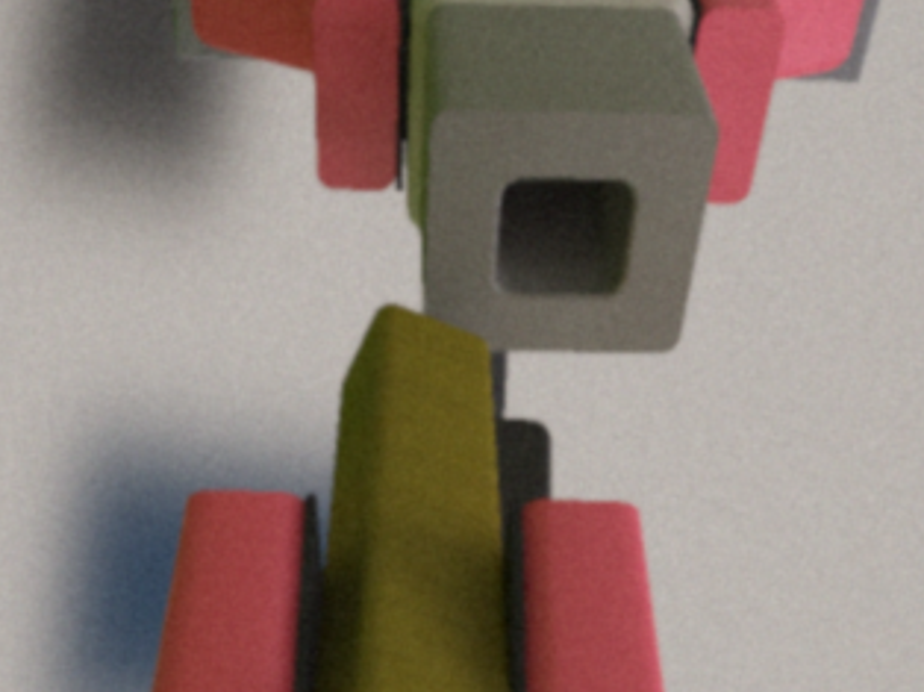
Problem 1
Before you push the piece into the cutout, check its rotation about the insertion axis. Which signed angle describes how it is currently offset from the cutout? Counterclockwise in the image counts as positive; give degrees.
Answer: -22°

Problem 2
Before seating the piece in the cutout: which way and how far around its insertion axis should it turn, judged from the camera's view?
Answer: counterclockwise 22°

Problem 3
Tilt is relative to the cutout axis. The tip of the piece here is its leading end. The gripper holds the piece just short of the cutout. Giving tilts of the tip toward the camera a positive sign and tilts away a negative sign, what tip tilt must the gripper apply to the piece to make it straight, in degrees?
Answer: +5°

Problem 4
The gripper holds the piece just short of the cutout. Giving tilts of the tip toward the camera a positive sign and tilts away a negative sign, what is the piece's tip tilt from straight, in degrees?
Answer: -5°

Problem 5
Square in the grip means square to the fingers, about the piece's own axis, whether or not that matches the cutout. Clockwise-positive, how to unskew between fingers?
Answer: -22°

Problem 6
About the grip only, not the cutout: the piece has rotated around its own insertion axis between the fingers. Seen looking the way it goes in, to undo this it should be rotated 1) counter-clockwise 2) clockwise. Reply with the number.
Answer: 1

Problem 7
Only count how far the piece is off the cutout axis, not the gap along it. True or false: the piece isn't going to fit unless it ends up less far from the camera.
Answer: True

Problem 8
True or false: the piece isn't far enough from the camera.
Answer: False

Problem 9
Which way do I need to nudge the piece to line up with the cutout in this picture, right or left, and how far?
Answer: Right, 16 mm
